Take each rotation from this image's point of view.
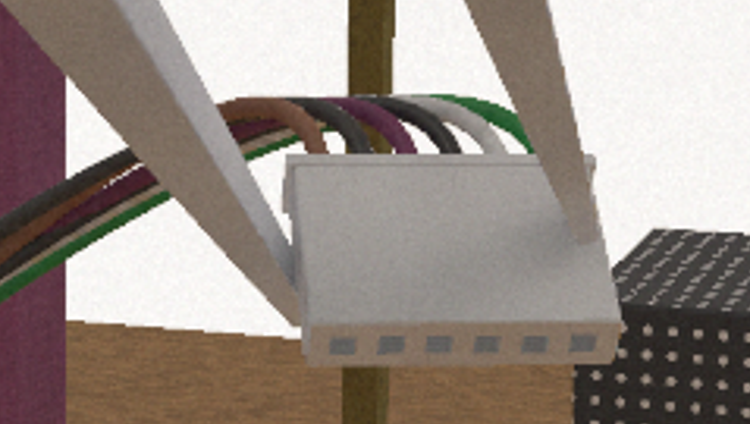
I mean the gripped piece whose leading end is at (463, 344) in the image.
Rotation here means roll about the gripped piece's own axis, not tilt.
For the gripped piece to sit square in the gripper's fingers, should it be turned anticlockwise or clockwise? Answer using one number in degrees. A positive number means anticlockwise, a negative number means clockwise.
25
